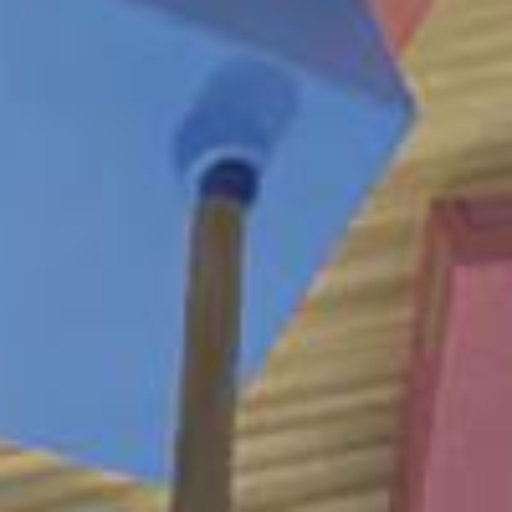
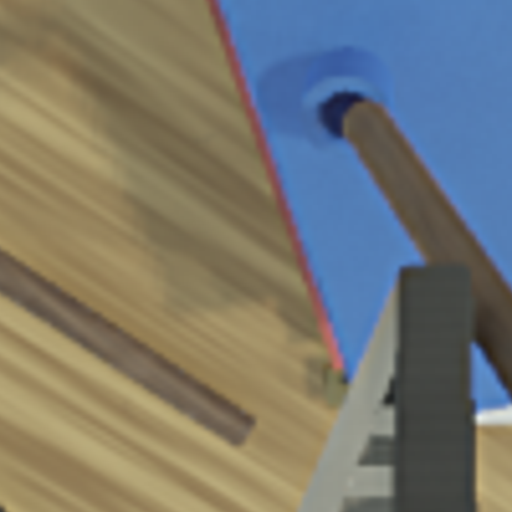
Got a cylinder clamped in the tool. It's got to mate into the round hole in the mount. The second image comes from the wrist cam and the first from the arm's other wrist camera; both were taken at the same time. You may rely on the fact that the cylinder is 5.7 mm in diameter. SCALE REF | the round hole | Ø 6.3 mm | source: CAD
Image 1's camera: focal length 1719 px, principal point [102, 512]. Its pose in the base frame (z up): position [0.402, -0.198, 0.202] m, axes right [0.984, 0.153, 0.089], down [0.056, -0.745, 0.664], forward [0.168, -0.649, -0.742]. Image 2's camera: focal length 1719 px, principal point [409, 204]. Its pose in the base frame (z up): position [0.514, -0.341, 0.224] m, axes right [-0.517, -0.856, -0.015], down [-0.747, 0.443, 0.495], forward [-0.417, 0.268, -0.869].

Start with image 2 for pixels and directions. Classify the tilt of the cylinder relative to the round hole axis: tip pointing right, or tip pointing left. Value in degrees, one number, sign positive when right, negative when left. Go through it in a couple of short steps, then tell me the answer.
Tip at [366, 123]
30 mm back along its center line: [448, 246]
If it were straight, that would be at [355, 262]
The difference has a component of 91.3 px right
At about 10.17 px/mm, that's 91.3 / 10.17 = 9.0 mm
Its rear end leans asin(9.0 / 30) = 17° that way, so its tip points left
Answer: -17

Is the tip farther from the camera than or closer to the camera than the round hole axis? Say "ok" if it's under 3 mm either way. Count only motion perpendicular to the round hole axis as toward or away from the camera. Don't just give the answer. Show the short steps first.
Image 2: tip at [366, 123], round hole at [346, 117]
Image 1: tip at [219, 217], round hole at [229, 189]
Let g be the gap along the axis, d the offset away from image 2's camera, and s the offset to the right in image 2
s ≈ 2.3 mm
In image 2 it looks 0.4 mm out along the axis: 0.45 g + 0.89 d - 0.01 s = 0.4
In image 1 it looks 2.4 mm out along the axis: 0.54 g - 0.74 d + 0.4 s = 2.4
Solving: g = 2.0 mm, d = -0.5 mm
Answer: ok

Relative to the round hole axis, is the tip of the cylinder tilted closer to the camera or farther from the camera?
farther

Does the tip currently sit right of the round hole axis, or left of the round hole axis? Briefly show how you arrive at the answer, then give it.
Tip at [366, 123], round hole at [346, 117]
Gap along the axis ≈ 2.0 mm
Pushed straight in, it lands at [367, 115]
Its miss has a component of 20.5 px right
Scale that way ≈ 8.75 px/mm
Offset = 20.5 / 8.75 = 2.3 mm
Answer: right

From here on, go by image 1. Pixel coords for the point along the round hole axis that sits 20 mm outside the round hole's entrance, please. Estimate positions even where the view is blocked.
[259, 299]

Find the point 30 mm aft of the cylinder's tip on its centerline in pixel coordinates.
[204, 452]

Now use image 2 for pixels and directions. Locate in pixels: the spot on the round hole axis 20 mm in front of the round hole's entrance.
[337, 204]

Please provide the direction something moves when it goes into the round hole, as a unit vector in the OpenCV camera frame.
[0.02, -0.50, 0.87]

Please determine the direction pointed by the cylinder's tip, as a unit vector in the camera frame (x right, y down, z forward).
[-0.29, -0.44, 0.85]

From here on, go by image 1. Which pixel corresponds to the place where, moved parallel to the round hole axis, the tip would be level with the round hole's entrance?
[216, 206]
